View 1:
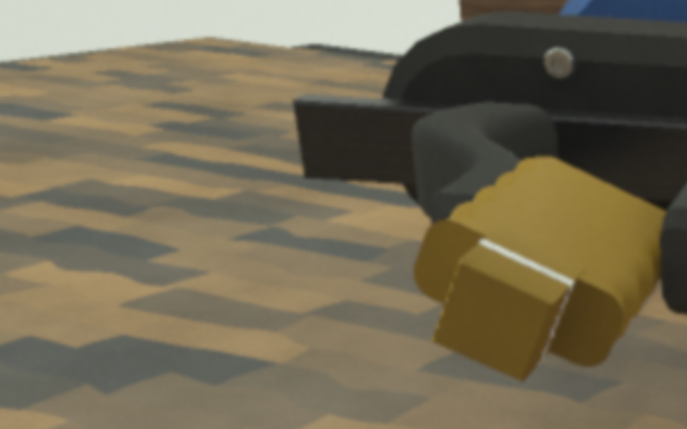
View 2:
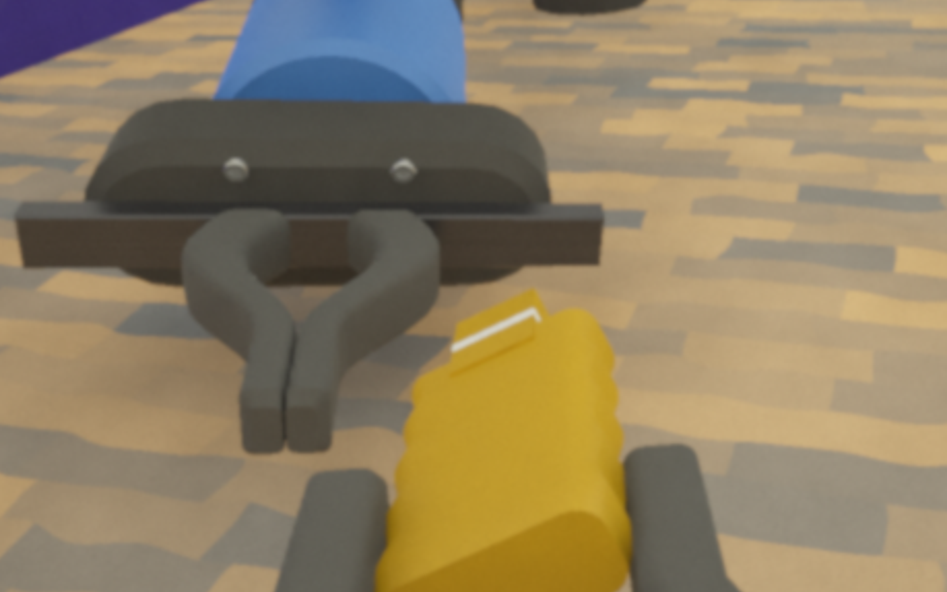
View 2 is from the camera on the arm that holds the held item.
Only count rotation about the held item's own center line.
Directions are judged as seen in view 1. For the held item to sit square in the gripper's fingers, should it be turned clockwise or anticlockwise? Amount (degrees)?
Anticlockwise, 23°

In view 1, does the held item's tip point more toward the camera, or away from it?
Toward

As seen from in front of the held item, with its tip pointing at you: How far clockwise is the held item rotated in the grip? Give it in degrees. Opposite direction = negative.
+23

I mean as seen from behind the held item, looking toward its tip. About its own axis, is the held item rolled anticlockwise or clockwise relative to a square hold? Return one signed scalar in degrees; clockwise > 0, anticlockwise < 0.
-23
